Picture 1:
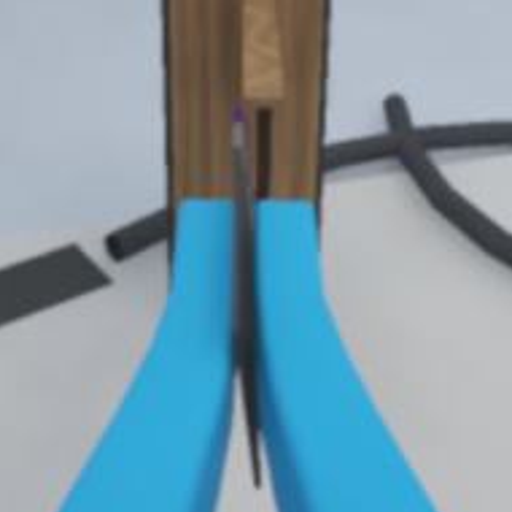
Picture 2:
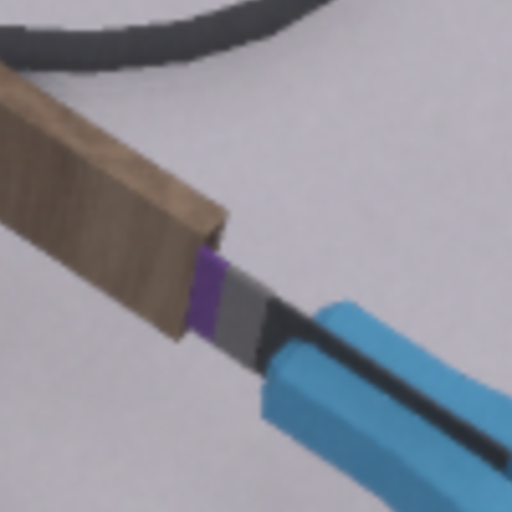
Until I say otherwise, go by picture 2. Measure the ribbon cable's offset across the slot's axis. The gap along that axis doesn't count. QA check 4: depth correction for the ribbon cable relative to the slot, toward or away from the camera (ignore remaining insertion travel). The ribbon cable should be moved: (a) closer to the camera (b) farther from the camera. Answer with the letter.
b
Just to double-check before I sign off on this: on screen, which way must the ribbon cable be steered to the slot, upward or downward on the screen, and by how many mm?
Upward, 1.3 mm
